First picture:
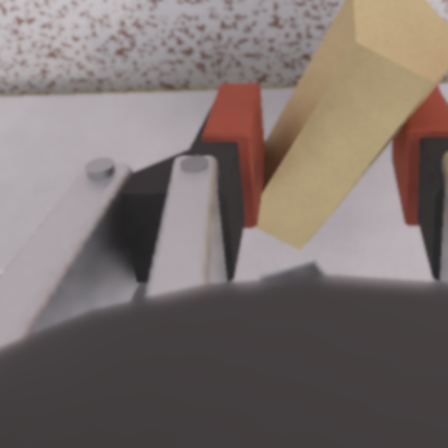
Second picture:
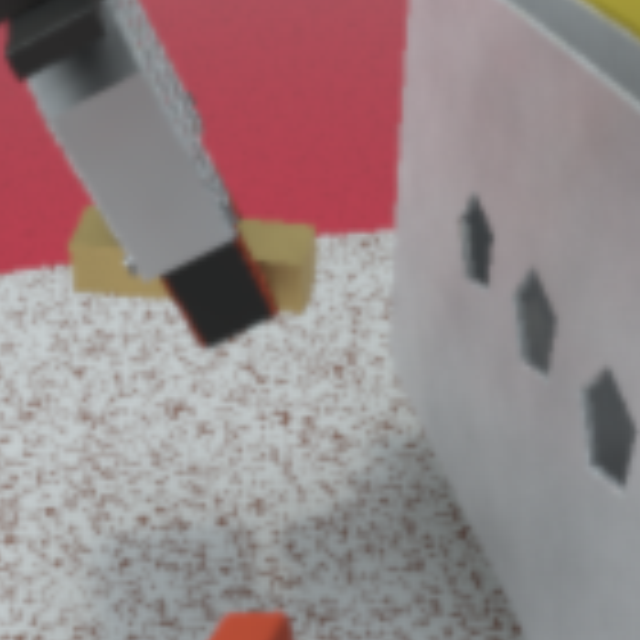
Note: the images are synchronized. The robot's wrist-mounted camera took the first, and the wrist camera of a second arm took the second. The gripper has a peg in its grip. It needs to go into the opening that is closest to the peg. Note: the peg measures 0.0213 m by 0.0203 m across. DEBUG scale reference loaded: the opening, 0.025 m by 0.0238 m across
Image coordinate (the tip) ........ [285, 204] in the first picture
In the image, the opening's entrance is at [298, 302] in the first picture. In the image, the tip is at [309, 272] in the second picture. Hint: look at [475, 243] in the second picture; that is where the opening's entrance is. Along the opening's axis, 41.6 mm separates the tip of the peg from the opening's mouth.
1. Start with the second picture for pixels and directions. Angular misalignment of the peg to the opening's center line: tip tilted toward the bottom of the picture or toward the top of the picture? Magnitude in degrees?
Down, 13°
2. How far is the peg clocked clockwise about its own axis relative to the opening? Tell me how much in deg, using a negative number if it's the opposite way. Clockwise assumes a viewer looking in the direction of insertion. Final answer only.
0
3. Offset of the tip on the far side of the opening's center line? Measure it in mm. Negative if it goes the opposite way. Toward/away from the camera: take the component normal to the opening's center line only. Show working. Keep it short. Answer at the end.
The second picture: tip at [309, 272], opening at [475, 243]
The first picture: tip at [285, 204], opening at [298, 302]
Let g be the gap along the axis, d the offset away from the second picture's camera, and s the offset downward in the second picture
s ≈ 3.0 mm
In the second picture it looks 39.5 mm out along the axis: 0.95 g + 0.32 d = 39.5
In the first picture it looks -0.5 mm across the axis (right is positive): 0.92 d - 0.38 s = -0.5
Solving: g = 41.3 mm, d = 0.7 mm
Answer: 0.7
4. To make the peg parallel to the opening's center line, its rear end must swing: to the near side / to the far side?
Near side
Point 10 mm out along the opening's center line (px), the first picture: [296, 284]
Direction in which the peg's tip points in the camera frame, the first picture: [-0.32, 0.63, 0.71]
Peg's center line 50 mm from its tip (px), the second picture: [110, 252]
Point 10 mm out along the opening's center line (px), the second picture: [436, 246]
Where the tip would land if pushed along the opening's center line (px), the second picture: [475, 255]
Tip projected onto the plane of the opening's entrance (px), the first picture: [295, 291]
